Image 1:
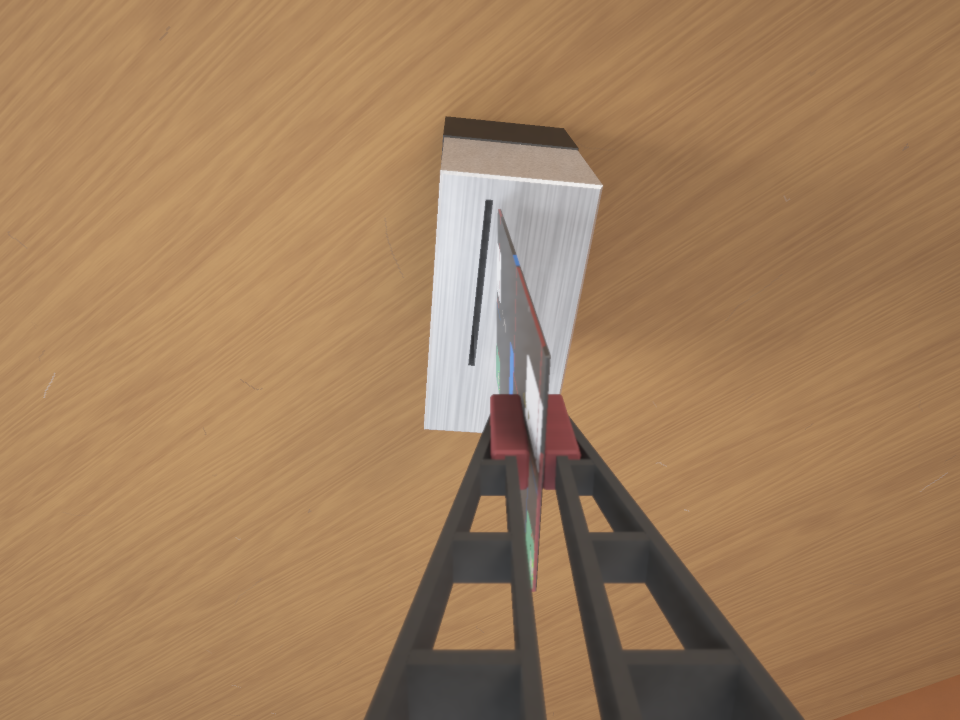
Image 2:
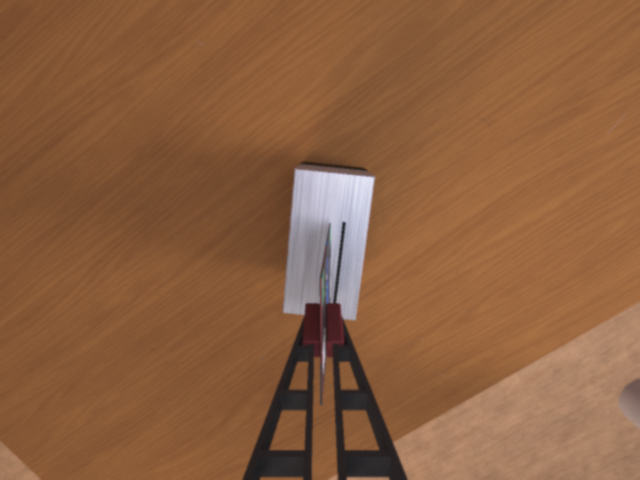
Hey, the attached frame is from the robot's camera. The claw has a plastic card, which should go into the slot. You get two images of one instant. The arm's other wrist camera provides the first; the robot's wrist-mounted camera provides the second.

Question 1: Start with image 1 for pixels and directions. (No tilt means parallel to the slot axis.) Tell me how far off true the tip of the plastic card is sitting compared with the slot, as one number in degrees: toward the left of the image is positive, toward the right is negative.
2°

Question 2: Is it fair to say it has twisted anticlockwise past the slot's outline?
Yes

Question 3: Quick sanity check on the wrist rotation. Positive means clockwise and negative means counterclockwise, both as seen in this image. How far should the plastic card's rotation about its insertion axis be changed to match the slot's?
6°

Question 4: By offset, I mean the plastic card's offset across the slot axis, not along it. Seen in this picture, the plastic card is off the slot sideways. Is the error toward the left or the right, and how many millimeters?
Toward the right, 5 mm

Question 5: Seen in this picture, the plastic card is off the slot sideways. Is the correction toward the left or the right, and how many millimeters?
Toward the left, 5 mm

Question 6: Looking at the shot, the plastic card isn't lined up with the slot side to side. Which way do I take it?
Left

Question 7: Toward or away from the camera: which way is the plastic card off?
Away from the camera

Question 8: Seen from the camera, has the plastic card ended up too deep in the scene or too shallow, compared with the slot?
Too deep

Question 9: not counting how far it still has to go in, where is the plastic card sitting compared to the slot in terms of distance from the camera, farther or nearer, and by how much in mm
farther, 1 mm

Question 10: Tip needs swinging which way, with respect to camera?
Toward the camera.

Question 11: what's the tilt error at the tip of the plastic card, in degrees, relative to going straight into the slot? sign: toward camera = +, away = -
-2°

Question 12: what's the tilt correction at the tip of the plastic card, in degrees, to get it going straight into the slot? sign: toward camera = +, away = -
+2°
